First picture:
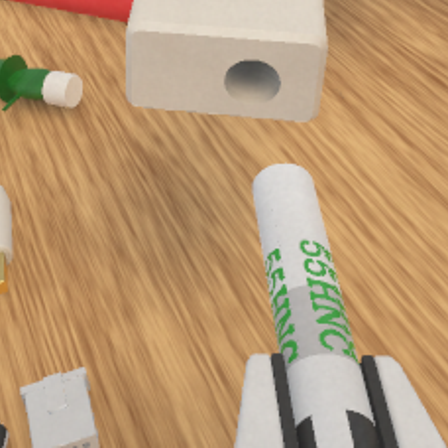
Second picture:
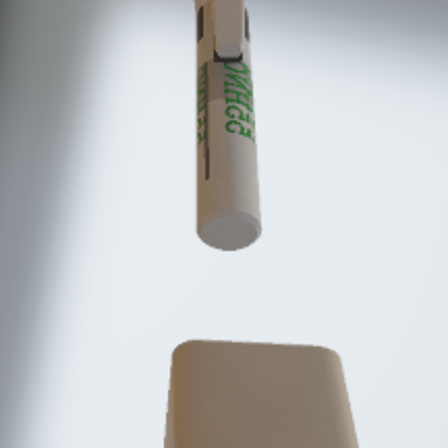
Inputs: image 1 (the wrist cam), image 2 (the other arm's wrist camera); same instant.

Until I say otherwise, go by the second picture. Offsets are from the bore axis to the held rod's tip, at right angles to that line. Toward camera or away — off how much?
5.3 mm toward the camera.
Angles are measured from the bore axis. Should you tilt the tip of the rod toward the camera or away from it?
toward
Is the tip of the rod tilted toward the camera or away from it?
away
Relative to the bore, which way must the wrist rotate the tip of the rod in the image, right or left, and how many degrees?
Right, 3 degrees
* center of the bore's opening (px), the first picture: [252, 82]
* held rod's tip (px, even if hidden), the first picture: [282, 183]
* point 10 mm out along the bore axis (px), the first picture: [251, 115]
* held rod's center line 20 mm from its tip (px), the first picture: [301, 277]
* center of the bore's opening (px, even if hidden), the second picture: [239, 398]
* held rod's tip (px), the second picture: [228, 234]
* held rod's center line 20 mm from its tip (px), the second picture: [225, 143]
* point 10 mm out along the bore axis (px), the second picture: [234, 341]
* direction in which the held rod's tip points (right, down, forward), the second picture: [-0.13, 0.72, -0.68]
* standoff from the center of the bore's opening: 26.9 mm
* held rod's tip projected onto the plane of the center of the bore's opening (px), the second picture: [243, 374]
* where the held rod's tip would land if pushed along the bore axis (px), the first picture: [279, 85]
